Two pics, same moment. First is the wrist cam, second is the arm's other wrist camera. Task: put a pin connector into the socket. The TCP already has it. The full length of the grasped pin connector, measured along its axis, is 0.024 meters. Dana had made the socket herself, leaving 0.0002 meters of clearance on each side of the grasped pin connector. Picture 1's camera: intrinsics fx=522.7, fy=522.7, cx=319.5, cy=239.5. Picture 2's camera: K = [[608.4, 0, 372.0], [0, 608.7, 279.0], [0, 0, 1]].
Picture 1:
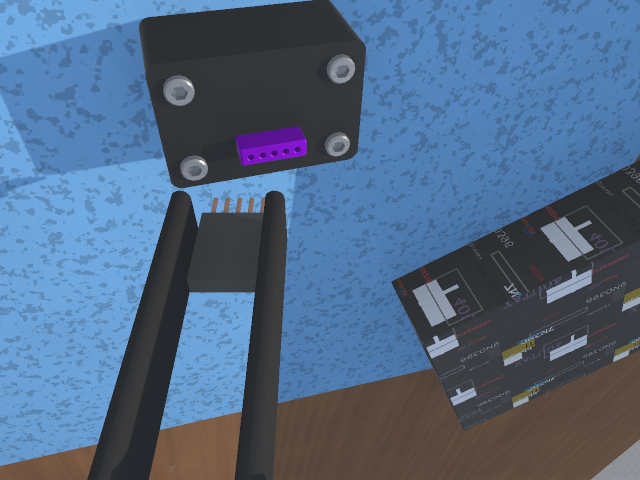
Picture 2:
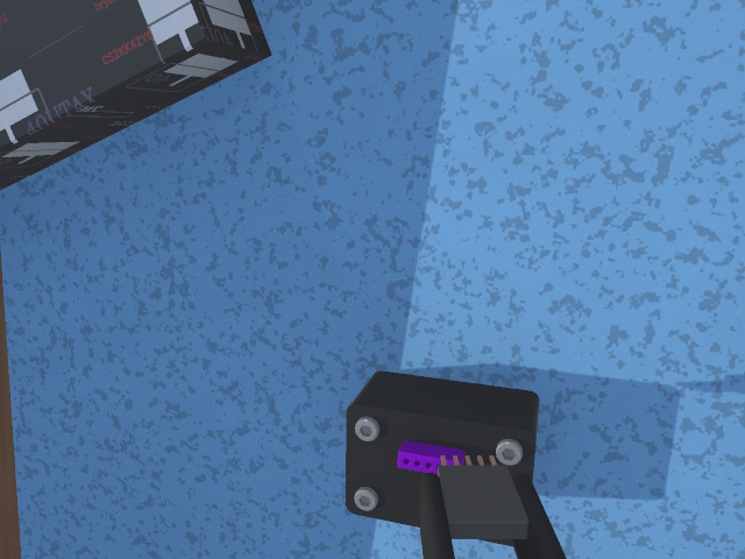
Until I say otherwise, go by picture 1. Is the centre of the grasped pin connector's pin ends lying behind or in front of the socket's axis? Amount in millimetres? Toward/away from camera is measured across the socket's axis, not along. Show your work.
Picture 1: tip at (240, 199), socket at (274, 153)
Picture 2: tip at (467, 457), socket at (428, 465)
Let g be the gap along the axis, d the offset away from picture 1's camera, and s the offset to the right in picture 1
s ≈ -10.1 mm
In picture 1 it looks 6.2 mm out along the axis: 0.61 g + 0.79 d + 0.06 s = 6.2
In picture 2 it looks -4.8 mm out along the axis: 0.54 g - 0.75 d + 0.39 s = -4.8
Solving: g = 5.0 mm, d = 4.8 mm
=> Behind, 4.8 mm
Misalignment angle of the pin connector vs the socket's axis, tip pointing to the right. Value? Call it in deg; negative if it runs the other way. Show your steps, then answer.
Tip at (240, 199)
20 mm back along its center line: (228, 270)
If it were straight, that would be at (260, 267)
The difference has a component of 30.9 px to the left
At about 5.4 px/mm, that's 30.9 / 5.4 = 5.7 mm
Its tail end leans asin(5.7 / 20) = 17° that way, so its tip points to the right
=> +17
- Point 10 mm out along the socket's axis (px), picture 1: (285, 182)
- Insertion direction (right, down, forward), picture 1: [-0.29, -0.69, 0.66]
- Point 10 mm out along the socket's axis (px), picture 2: (418, 490)
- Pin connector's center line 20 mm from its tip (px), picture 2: (484, 516)
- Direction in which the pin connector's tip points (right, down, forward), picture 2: [0.00, -0.24, 0.97]
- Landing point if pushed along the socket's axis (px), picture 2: (470, 445)
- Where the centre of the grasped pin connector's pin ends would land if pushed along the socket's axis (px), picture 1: (235, 184)
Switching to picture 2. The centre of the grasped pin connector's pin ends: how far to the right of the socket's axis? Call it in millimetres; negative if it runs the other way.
+7.1
